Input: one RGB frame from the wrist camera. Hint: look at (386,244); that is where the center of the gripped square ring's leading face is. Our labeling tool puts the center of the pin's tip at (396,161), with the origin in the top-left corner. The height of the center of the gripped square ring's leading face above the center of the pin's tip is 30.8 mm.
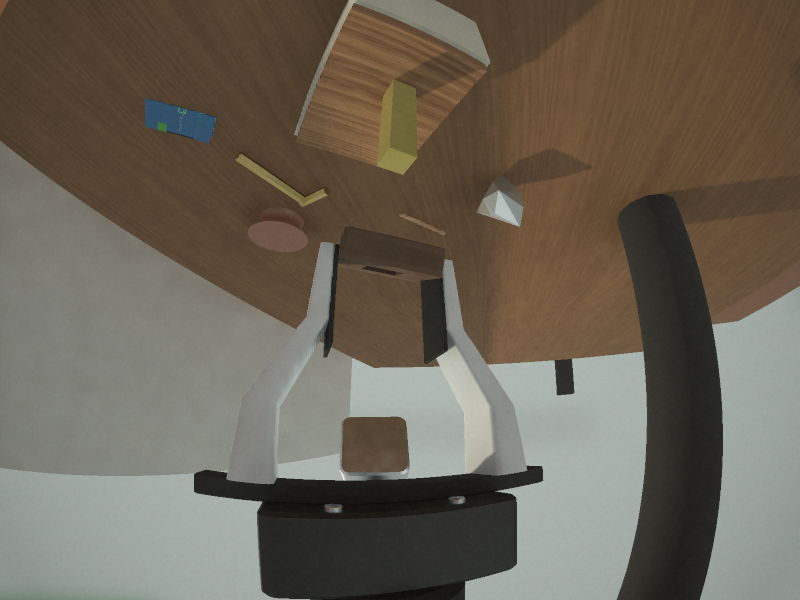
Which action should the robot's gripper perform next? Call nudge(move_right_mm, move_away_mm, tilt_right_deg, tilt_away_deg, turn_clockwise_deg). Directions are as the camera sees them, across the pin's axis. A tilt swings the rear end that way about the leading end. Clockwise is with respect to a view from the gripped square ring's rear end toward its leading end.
nudge(2.5, -11.8, 8, -18, 10)
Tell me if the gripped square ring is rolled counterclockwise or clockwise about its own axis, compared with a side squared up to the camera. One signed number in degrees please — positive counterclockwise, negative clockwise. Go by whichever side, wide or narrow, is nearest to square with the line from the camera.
-11.0
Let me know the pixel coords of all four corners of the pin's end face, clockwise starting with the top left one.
(389,147), (417,157), (403,174), (376,165)
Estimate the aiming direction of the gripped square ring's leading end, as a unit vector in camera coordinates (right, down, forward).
[0.18, -0.98, 0.03]
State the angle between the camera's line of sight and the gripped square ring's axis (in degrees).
79.3
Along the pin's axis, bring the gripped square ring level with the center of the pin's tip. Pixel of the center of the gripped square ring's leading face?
(389,180)
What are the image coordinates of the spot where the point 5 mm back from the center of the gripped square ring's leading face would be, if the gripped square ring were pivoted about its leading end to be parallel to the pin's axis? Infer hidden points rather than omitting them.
(386,257)
